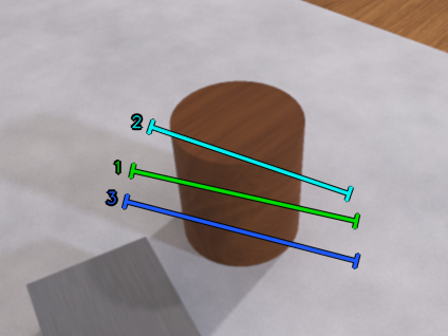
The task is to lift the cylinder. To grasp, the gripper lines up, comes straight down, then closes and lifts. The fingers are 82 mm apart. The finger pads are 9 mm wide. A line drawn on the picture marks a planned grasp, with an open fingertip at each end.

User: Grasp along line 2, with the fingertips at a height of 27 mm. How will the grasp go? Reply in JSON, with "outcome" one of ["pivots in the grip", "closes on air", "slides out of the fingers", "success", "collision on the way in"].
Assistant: {"outcome": "success"}
